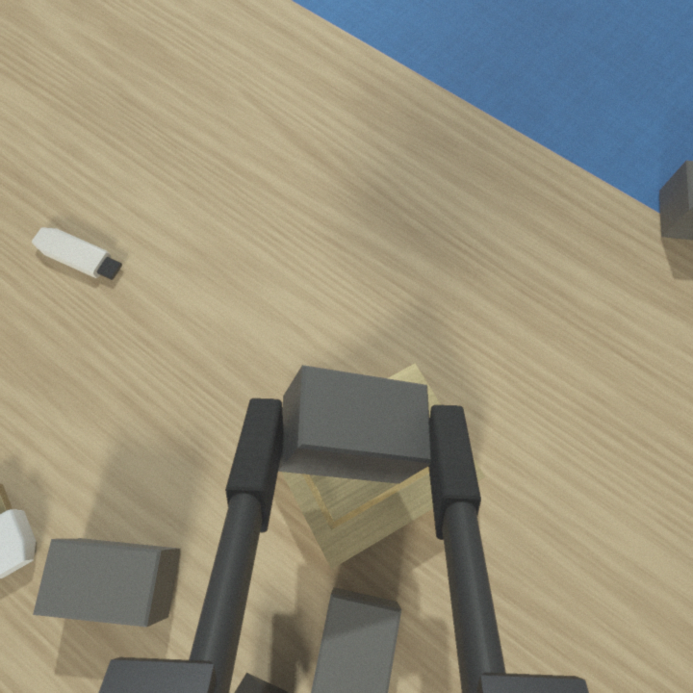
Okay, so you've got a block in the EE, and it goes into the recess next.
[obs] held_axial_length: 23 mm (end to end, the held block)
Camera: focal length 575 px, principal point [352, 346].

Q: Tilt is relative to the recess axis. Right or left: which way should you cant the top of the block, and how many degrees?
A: Left, 20 degrees
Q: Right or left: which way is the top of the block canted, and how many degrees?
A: Right, 20 degrees
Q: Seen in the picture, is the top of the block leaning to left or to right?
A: right
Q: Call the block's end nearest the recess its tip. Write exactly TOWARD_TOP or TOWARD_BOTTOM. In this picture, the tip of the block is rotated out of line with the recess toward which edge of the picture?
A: TOWARD_BOTTOM
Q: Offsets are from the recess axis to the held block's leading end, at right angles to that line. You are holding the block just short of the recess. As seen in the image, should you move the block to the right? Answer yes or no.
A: Yes
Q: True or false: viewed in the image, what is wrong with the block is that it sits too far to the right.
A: False
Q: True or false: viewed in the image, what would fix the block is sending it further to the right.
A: True
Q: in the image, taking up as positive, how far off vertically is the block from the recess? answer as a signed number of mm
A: +2.7 mm
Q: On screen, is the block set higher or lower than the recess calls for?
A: higher
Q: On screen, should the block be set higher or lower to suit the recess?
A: lower
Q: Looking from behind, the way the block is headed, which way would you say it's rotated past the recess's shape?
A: Clockwise.
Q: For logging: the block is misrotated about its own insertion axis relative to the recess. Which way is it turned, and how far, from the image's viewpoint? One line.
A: clockwise 31 degrees
